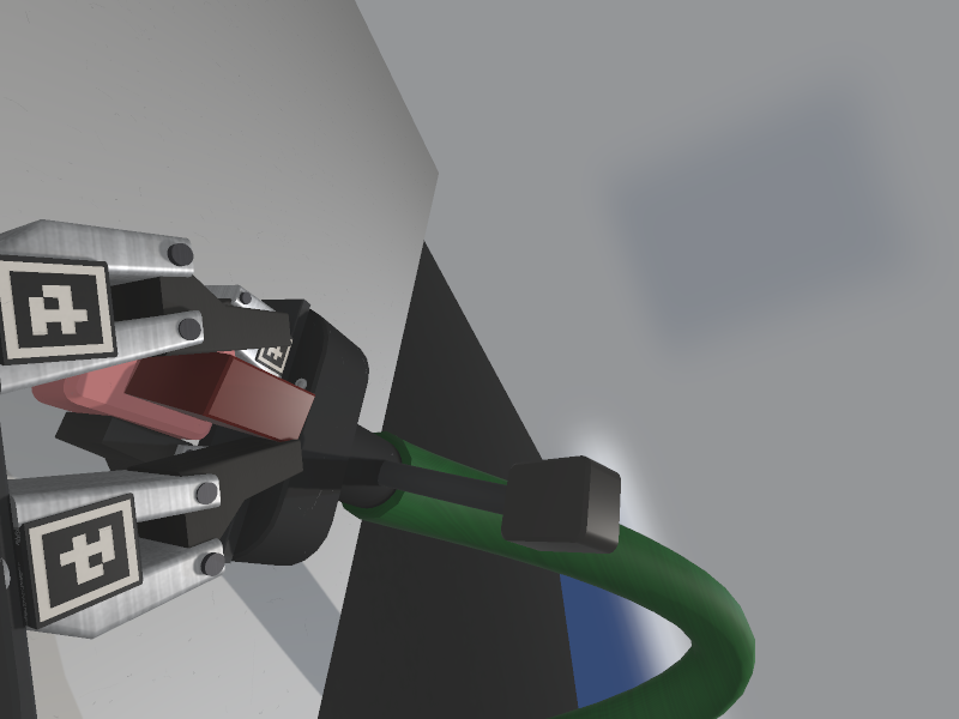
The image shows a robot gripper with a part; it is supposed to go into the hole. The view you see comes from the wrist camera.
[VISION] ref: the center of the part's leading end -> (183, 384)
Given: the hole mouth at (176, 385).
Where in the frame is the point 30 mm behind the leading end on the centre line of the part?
(250, 400)
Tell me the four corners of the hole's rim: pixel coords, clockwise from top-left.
(143, 345), (221, 378), (206, 421), (123, 393)
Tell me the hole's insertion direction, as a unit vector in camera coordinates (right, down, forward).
[-0.87, 0.04, 0.49]
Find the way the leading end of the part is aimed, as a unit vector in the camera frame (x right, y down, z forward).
[-0.84, -0.10, 0.53]
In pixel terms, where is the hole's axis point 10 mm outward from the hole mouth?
(195, 384)
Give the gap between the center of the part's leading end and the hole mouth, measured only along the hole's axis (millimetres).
23.9 mm
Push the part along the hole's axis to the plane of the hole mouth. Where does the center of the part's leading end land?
(135, 386)
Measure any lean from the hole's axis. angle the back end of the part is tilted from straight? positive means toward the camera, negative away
+3.0°
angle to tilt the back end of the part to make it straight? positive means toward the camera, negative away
-3.0°
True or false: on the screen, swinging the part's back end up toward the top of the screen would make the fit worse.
False
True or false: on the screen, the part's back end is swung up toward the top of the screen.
False
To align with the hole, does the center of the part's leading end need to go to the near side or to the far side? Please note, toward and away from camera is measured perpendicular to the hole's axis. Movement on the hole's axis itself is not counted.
far side
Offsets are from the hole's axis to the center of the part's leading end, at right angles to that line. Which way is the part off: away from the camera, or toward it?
toward
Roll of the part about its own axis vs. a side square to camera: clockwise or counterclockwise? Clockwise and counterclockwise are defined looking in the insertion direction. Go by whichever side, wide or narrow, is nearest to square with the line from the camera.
clockwise
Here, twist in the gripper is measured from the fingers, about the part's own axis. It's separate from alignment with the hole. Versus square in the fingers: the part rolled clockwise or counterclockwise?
clockwise
